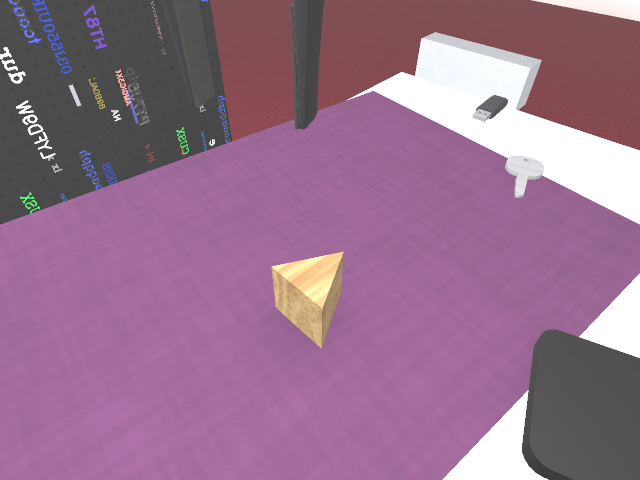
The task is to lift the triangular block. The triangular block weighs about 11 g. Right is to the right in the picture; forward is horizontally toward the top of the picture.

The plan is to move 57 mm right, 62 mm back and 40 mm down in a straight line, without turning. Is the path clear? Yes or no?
Yes
